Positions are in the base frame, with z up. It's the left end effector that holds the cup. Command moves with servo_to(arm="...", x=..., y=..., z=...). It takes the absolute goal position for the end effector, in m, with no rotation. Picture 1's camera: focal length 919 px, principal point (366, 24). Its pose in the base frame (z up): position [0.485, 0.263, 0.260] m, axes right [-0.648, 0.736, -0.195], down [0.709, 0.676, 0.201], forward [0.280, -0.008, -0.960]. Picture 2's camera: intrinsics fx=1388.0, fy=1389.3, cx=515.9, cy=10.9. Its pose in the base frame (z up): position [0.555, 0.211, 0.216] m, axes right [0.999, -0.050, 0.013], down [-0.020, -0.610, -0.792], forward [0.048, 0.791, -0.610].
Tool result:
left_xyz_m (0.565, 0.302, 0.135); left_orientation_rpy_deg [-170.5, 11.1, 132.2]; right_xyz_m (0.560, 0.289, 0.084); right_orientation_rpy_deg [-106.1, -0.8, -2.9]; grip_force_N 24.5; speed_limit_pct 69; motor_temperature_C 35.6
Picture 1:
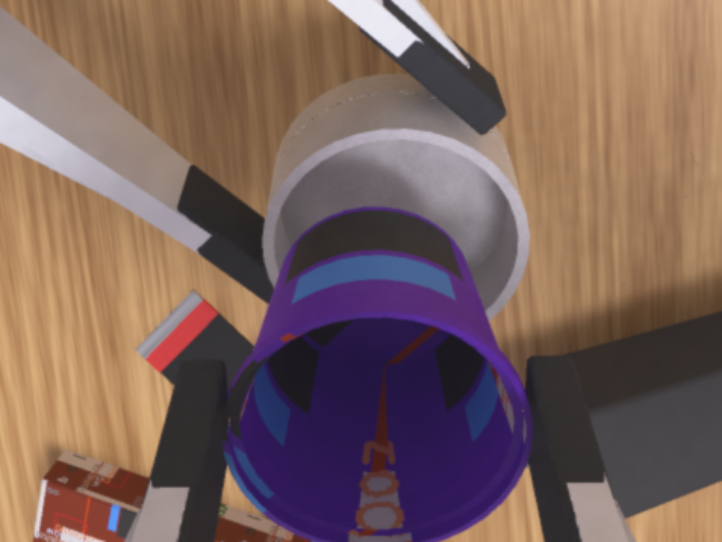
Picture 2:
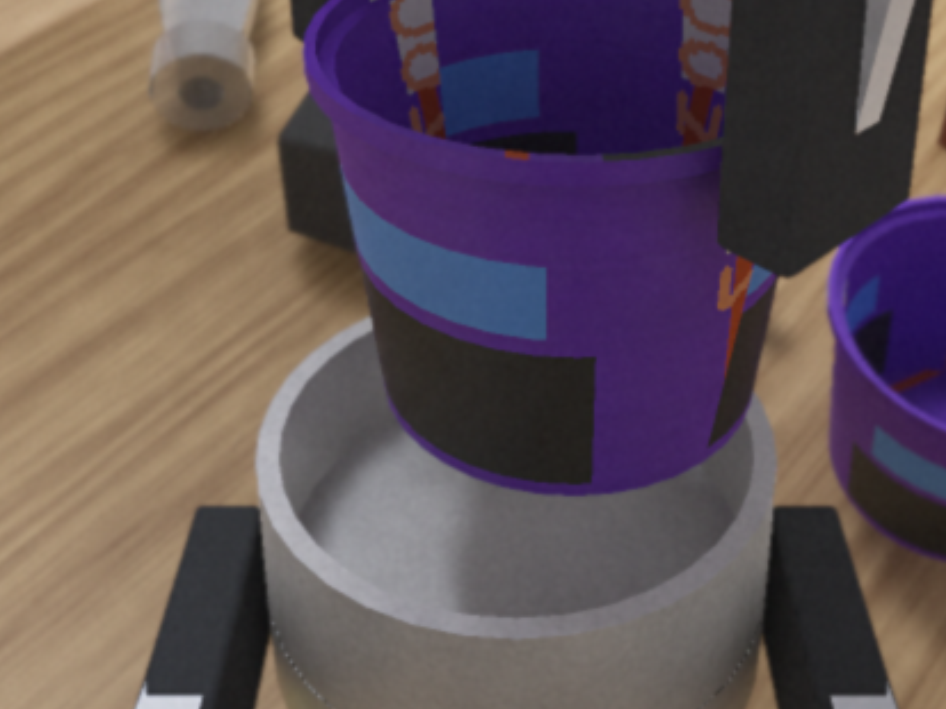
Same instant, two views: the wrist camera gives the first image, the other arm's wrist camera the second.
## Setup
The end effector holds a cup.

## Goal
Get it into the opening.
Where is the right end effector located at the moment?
(0.560, 0.289, 0.084)
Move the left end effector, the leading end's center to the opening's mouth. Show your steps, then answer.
Now at (0.565, 0.302, 0.135)
Move by (-0.005, -0.001, -0.009)
x: 0.565 - 0.005 = 0.560
y: 0.302 - 0.001 = 0.301
z: 0.135 - 0.009 = 0.126
=> servo_to(arm="left", x=0.560, y=0.301, z=0.126)
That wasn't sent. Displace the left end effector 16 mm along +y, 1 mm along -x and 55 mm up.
servo_to(arm="left", x=0.564, y=0.318, z=0.190)
